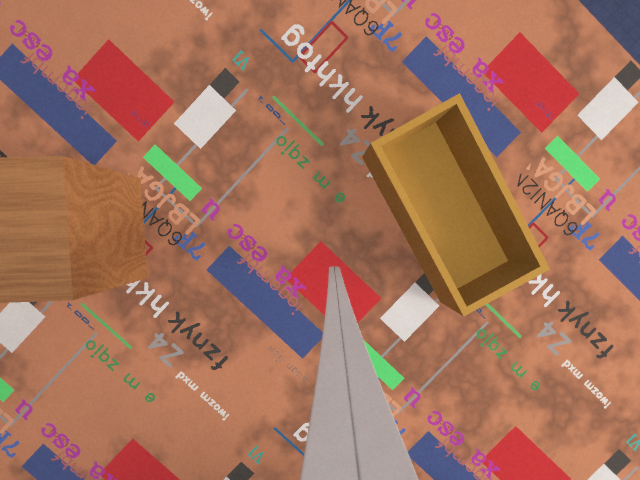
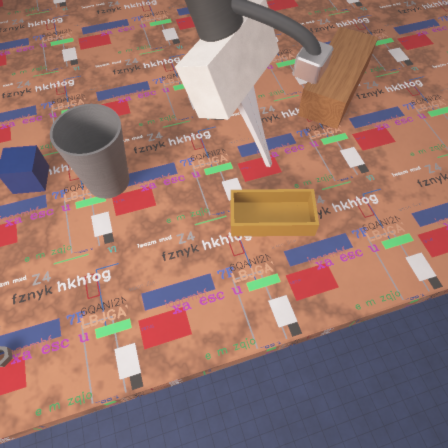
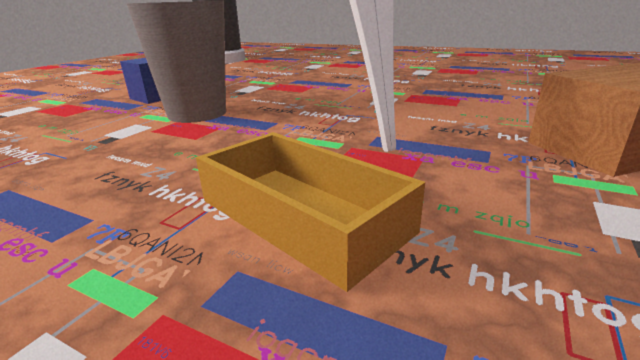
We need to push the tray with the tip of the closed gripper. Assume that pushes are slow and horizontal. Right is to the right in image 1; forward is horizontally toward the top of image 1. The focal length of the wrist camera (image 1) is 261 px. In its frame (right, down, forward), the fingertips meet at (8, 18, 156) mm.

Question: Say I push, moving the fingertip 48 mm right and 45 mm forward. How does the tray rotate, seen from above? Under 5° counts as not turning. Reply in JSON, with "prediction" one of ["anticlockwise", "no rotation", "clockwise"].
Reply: {"prediction": "clockwise"}
